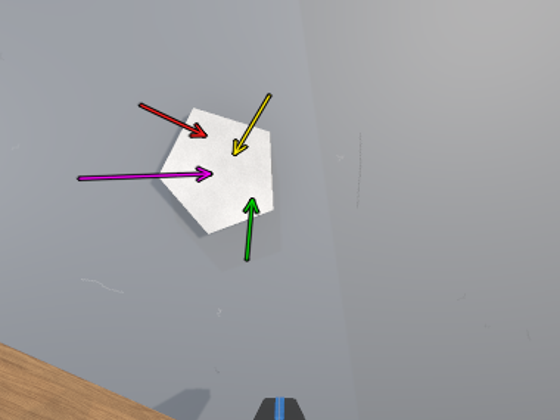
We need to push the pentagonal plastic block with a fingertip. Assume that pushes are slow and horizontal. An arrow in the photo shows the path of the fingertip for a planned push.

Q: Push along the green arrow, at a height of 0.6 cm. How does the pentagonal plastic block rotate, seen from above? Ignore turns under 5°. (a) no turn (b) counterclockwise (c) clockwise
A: b
